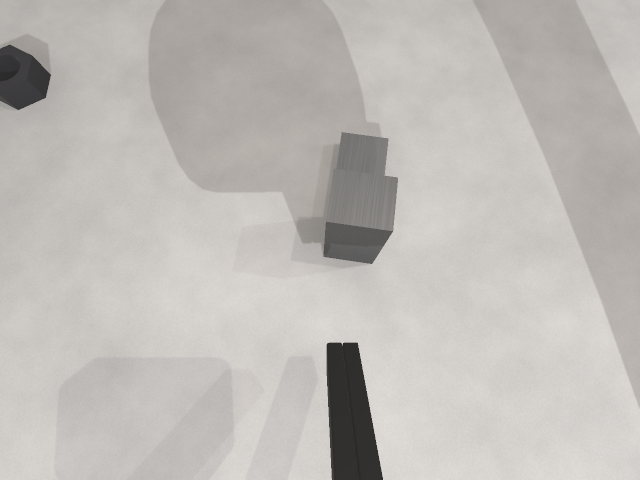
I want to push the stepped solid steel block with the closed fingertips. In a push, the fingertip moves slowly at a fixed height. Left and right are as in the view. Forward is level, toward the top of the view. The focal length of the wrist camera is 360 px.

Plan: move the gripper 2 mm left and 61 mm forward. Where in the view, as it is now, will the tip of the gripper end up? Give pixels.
(335, 213)

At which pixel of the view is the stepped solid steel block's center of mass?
(356, 207)

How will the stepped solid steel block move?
It slides, and turns clockwise by about 10° (seen from above).

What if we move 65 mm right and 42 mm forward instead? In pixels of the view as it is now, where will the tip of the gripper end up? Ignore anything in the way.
(493, 255)
